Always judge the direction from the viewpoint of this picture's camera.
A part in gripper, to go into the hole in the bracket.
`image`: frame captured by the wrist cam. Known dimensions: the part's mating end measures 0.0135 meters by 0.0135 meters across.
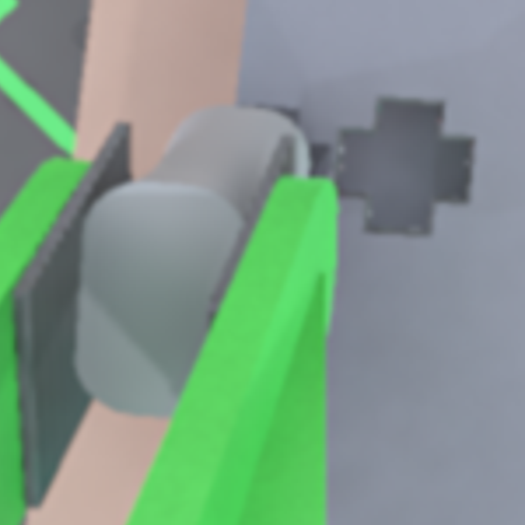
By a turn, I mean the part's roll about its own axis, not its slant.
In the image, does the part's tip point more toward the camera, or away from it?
Away
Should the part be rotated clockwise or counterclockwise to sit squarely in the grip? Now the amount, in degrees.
0°
